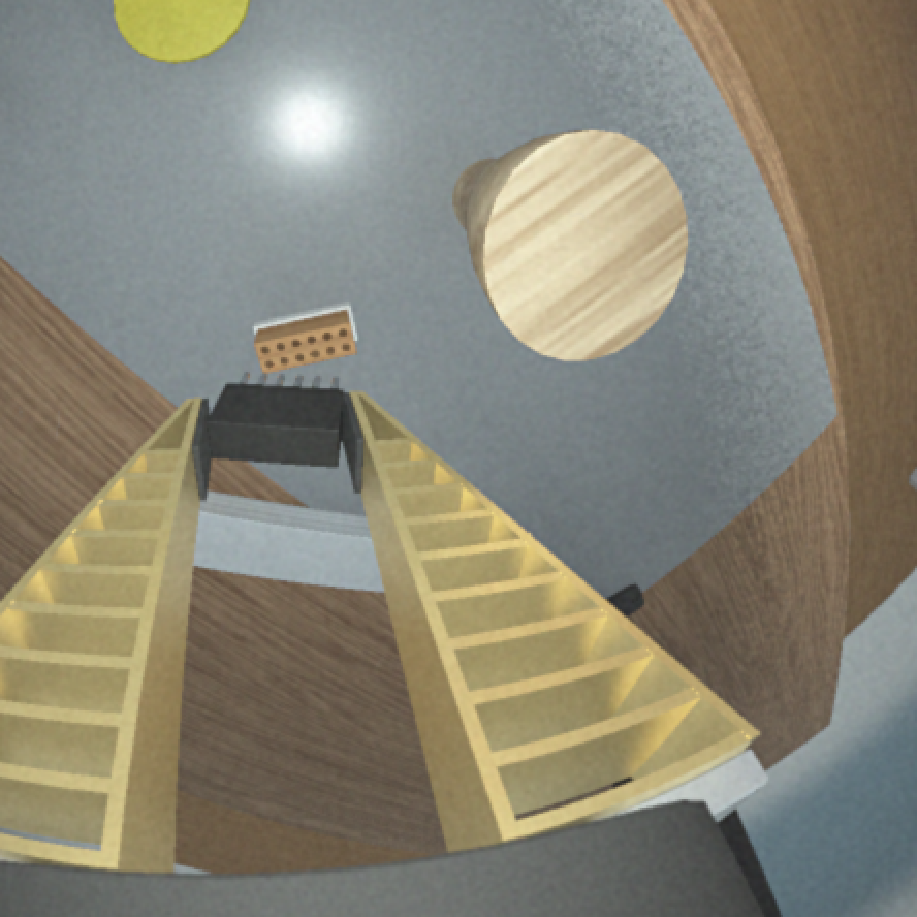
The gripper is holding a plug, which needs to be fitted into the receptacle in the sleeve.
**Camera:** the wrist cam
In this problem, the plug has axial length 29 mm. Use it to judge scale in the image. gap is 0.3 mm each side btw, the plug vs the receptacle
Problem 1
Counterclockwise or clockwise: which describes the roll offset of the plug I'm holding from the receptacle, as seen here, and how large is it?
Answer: Clockwise, 13°.
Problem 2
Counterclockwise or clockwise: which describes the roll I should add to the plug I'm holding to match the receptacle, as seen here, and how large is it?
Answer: Counterclockwise, 13°.
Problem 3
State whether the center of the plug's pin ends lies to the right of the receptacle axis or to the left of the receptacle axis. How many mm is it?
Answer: Left, 4.0 mm
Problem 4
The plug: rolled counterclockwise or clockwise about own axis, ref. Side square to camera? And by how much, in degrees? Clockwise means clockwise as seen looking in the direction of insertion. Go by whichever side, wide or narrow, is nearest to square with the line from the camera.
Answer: Counterclockwise, 17 degrees
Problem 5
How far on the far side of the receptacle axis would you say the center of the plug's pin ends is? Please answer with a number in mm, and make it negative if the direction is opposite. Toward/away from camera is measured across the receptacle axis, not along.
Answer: 1.8
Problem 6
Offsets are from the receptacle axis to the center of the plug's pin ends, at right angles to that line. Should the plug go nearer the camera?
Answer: Yes
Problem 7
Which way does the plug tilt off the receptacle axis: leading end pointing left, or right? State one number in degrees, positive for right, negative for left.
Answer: 7
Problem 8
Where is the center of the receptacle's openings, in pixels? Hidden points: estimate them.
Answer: [305, 349]
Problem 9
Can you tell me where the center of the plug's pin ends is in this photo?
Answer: [291, 385]
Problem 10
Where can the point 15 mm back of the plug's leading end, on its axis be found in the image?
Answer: [282, 413]
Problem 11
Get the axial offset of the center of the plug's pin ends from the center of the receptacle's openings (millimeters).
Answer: 21.4 mm
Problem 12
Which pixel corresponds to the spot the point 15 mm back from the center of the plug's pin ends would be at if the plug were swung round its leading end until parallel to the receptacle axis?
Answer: [289, 411]
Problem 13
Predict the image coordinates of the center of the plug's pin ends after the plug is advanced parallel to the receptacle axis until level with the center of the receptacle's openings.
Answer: [292, 354]
